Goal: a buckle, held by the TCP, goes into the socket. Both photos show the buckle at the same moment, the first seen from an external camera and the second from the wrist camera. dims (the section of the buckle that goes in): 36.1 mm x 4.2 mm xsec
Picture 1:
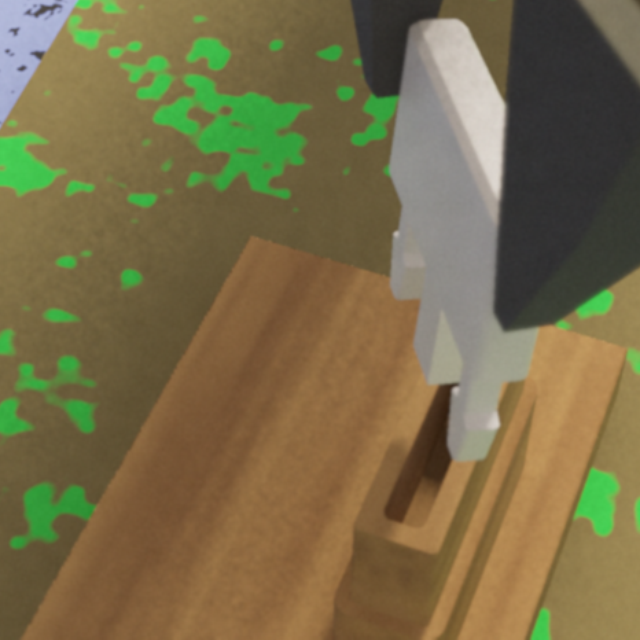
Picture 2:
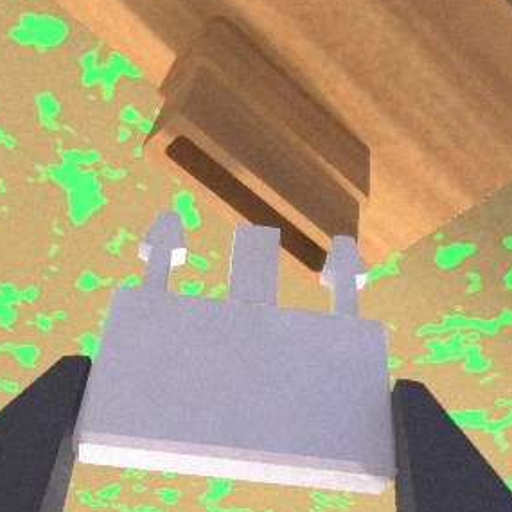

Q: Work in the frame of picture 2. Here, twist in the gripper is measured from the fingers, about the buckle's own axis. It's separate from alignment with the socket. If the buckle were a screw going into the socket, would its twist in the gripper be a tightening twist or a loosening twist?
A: It would be a tightening twist of 5 degrees.
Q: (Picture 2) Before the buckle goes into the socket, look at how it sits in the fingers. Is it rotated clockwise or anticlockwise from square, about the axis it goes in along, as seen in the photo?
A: It's rotated clockwise from square.
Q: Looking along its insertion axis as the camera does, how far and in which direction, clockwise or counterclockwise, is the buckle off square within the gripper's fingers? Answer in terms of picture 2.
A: It's 5° clockwise off square in the fingers.
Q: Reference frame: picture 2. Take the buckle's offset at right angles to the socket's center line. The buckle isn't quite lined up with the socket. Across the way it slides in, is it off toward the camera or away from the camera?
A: toward
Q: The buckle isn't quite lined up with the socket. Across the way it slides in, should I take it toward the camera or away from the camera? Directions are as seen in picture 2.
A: away
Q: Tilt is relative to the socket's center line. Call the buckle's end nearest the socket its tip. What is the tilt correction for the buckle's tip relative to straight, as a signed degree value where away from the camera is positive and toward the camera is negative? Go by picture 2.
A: +5°
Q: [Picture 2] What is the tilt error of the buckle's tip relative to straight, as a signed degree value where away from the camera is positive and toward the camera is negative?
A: -5°
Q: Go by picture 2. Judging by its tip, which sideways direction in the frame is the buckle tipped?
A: Left
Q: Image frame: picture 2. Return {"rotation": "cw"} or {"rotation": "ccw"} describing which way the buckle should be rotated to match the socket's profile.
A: {"rotation": "cw"}
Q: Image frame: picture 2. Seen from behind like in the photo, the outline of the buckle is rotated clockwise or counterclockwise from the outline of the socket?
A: counterclockwise
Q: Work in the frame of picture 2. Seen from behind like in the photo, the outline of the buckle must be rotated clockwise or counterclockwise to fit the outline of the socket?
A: clockwise
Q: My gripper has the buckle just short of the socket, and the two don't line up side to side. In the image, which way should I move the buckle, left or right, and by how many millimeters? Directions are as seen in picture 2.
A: Left, 1.5 mm
